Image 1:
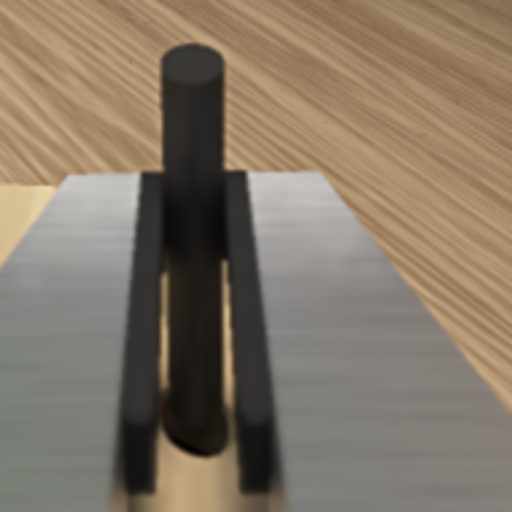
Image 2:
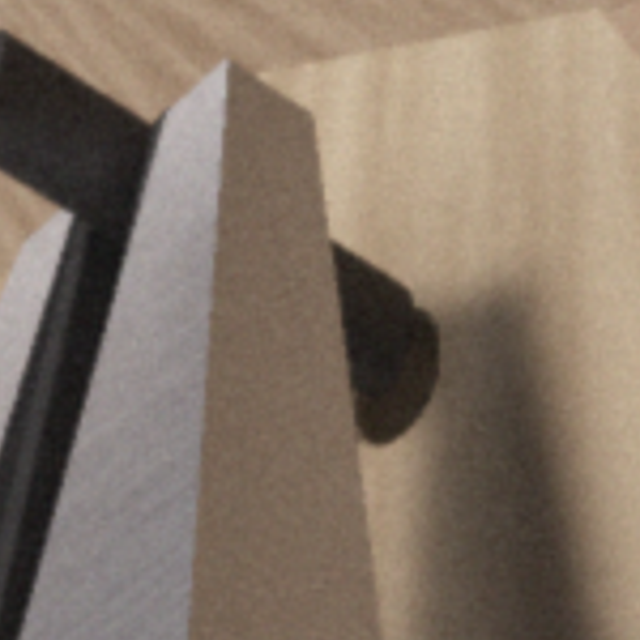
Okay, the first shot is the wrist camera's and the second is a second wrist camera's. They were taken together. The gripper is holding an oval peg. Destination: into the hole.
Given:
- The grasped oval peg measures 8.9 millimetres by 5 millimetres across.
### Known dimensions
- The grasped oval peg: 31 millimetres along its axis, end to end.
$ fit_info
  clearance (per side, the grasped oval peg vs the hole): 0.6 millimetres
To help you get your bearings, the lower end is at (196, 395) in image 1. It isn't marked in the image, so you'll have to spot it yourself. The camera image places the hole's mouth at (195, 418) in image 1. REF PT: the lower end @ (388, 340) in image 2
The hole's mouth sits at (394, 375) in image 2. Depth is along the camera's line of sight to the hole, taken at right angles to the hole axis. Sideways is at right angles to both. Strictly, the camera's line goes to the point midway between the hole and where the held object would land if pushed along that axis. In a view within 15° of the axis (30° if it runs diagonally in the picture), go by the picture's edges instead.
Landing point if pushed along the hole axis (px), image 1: (194, 402)
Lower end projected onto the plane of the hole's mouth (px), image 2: (395, 348)
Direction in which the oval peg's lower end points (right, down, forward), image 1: [0.02, 0.91, 0.42]
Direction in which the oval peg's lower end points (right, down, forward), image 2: [0.75, 0.57, 0.34]
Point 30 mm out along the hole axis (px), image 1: (294, 102)
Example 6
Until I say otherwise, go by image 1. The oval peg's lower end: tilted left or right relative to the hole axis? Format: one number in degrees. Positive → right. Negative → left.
15
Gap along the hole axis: 1 mm
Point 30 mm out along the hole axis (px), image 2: (91, 49)
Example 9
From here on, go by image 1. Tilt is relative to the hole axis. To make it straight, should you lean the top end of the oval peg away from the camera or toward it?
away
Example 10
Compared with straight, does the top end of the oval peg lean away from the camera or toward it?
toward
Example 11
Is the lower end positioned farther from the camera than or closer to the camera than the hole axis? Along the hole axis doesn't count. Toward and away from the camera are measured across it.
Farther
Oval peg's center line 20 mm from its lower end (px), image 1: (194, 191)
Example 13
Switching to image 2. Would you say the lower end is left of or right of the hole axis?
Right
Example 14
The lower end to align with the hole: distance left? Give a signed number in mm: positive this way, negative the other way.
1
